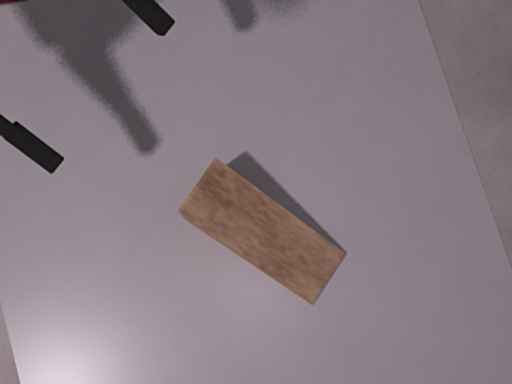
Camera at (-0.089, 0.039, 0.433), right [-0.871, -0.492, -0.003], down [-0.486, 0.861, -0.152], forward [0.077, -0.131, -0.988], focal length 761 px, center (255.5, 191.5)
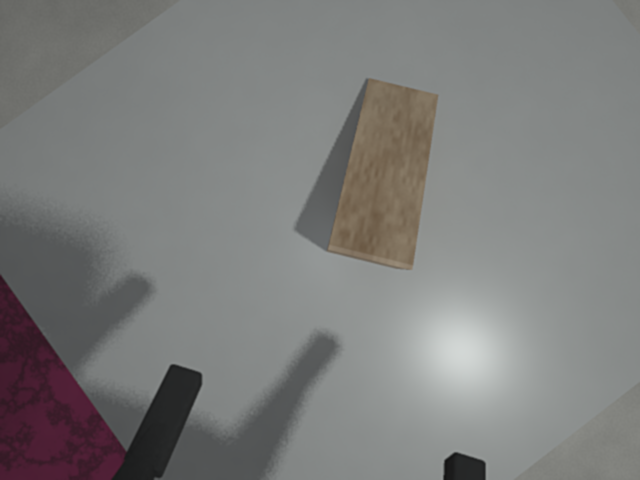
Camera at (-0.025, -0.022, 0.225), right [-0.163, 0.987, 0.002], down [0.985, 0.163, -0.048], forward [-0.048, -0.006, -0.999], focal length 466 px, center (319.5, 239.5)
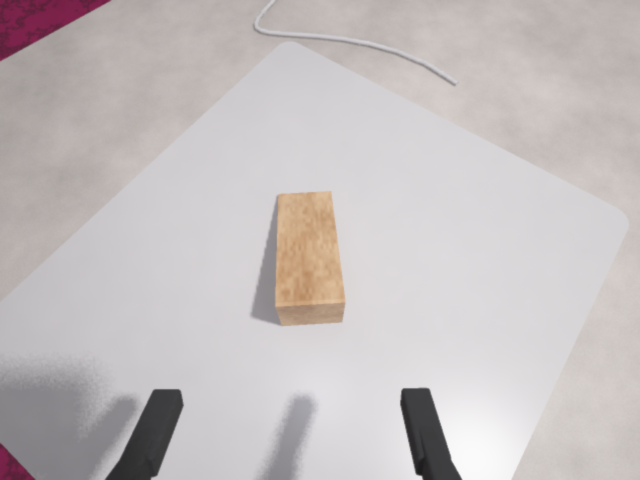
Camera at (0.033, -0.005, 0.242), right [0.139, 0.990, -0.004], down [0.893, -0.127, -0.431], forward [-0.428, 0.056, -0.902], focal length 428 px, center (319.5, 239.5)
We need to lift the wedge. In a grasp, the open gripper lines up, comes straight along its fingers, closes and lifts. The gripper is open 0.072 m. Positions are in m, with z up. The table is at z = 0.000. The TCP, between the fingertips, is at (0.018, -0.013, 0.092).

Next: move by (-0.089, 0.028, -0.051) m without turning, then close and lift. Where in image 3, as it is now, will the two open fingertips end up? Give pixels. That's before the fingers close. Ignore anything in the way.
(262, 222) and (398, 221)

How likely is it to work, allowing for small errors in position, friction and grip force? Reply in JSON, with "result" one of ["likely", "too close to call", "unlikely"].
{"result": "unlikely"}

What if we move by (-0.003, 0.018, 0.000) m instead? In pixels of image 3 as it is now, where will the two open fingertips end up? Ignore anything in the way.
(236, 380) and (450, 378)
